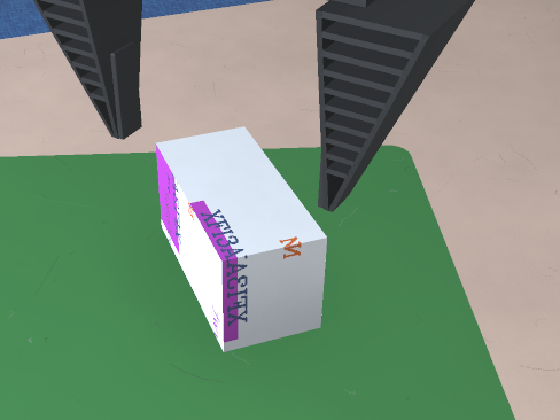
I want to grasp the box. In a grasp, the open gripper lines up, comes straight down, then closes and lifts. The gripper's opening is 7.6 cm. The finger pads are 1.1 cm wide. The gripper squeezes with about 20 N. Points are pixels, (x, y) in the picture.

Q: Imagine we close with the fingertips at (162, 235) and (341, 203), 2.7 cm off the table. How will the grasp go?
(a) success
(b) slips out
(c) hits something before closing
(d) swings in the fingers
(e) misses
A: a
